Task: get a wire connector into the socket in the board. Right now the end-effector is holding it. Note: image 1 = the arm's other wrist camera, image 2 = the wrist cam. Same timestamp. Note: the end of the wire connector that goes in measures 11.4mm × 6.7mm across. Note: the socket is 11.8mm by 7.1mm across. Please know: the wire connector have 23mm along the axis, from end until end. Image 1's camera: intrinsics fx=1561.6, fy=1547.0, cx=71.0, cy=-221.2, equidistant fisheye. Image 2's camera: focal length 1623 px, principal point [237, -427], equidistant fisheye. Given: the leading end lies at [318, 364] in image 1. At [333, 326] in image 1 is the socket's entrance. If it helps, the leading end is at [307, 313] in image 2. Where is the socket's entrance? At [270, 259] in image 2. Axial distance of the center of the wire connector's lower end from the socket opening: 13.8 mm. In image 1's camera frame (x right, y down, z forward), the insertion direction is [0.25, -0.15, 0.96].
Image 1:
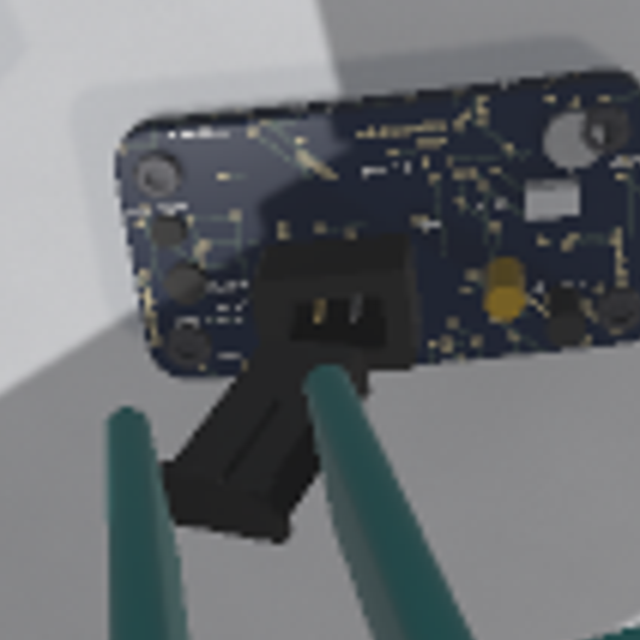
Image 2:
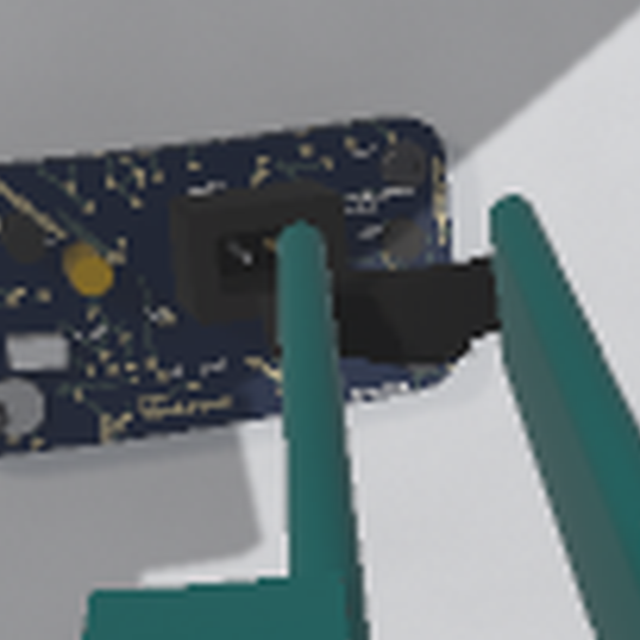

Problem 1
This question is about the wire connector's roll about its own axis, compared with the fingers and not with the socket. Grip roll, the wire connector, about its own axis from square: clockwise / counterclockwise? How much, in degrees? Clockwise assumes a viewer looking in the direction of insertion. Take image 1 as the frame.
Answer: 6.6 degrees counterclockwise

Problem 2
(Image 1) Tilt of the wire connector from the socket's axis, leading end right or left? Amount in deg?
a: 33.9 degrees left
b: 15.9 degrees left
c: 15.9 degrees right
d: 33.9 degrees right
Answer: c

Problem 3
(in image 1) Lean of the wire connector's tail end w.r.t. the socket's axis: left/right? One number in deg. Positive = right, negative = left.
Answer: -15.9

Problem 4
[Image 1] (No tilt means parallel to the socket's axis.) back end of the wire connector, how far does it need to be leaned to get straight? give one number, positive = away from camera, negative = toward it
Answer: -16.9°

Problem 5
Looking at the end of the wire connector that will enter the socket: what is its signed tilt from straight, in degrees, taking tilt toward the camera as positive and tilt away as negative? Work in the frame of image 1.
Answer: 16.9°

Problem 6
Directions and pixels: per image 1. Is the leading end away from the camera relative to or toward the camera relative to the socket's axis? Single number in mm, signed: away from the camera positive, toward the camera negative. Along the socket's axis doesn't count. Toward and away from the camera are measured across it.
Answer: -3

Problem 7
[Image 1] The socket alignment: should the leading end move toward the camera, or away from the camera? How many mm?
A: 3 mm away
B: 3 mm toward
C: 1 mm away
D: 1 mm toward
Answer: A

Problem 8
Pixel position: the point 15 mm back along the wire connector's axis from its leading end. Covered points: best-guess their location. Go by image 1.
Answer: [253, 458]

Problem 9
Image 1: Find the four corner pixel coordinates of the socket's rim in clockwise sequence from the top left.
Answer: [278, 303], [382, 295], [388, 348], [286, 356]

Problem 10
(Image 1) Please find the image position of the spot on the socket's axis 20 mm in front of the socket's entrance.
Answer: [313, 417]

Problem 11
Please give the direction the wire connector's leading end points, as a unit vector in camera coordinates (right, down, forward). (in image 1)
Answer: [0.53, -0.37, 0.77]

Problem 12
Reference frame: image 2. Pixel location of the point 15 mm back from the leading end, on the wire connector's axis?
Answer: [399, 311]

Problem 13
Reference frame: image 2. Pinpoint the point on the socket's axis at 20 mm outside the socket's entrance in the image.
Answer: [324, 300]

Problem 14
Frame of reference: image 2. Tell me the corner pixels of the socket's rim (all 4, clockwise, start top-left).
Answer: [215, 236], [318, 221], [324, 281], [221, 297]

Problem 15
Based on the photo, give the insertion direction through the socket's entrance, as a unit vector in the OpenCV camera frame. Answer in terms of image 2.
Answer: [-0.25, 0.19, 0.95]

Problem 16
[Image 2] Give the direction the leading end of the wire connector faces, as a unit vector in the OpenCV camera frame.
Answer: [-0.54, 0.37, 0.75]

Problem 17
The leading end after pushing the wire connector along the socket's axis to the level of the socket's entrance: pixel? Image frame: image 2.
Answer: [271, 284]

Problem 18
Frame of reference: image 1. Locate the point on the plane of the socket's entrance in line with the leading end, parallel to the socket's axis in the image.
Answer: [331, 304]
